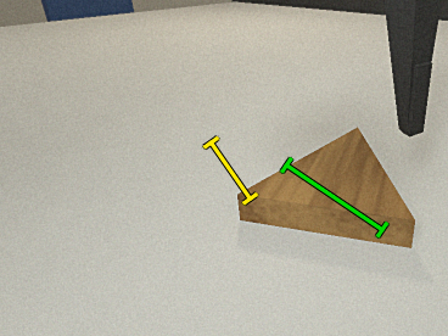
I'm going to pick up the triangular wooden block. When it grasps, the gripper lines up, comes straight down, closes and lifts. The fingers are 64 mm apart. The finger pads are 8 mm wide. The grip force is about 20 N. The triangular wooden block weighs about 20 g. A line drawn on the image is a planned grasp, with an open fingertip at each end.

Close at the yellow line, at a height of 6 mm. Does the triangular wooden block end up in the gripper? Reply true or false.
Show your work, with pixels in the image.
Open fingertips: (211, 142) and (250, 198)
Way in: a finger hits the triangular wooden block at (258, 185).
Answer: false
